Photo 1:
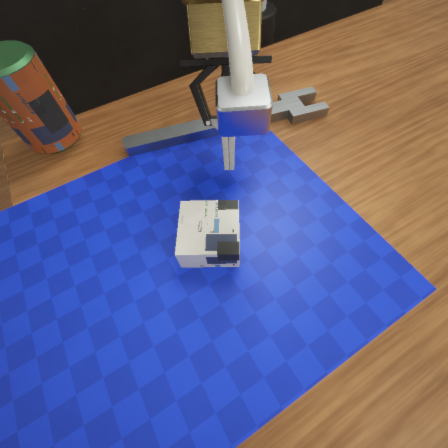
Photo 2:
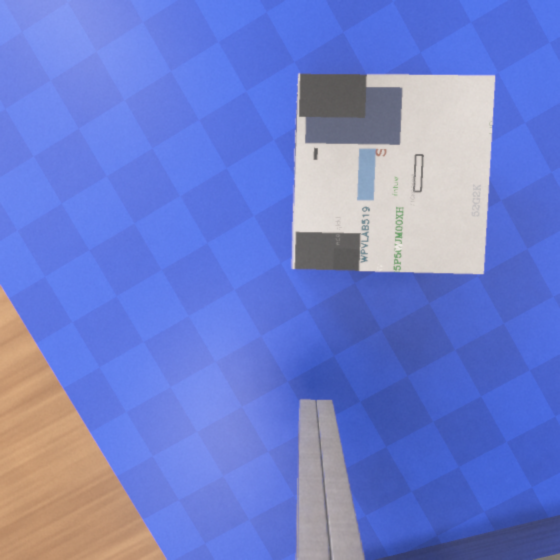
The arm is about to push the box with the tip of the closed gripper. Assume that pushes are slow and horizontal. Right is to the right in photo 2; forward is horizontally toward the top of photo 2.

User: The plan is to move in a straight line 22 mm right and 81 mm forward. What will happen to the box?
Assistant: It slides along with almost no turn.

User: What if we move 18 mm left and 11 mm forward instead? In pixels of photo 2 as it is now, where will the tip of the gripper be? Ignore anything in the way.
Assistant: (264, 388)

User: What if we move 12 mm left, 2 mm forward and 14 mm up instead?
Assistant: (280, 437)

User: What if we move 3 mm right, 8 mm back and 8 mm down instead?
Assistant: (321, 430)
